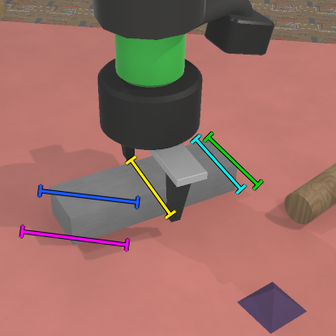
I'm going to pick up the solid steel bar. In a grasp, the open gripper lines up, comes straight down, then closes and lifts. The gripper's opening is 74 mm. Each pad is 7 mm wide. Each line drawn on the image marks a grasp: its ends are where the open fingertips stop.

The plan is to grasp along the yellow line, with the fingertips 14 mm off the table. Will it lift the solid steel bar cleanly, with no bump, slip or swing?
Yes.
